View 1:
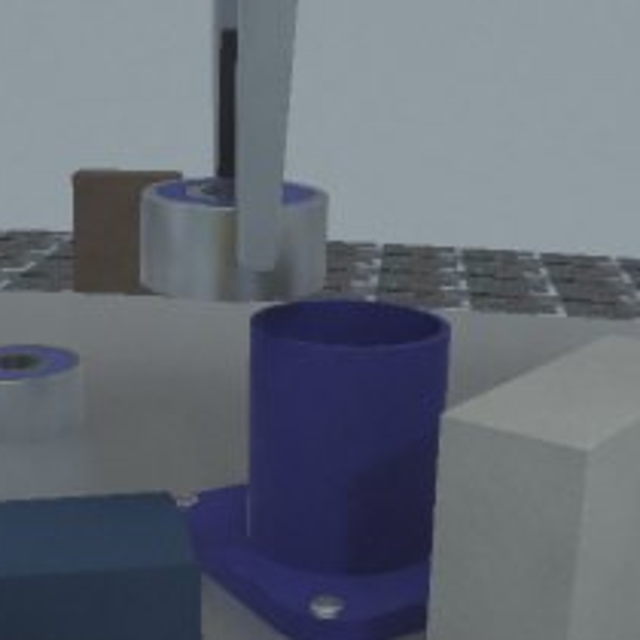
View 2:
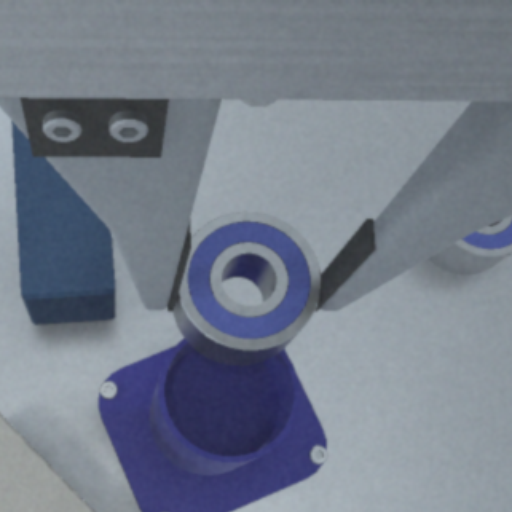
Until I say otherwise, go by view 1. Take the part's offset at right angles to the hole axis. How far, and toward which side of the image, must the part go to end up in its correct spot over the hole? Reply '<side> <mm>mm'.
right 21.8mm
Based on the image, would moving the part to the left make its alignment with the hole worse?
Yes
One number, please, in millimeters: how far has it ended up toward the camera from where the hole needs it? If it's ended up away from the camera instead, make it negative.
+1.9 mm
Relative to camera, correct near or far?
Far
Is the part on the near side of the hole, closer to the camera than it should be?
Yes
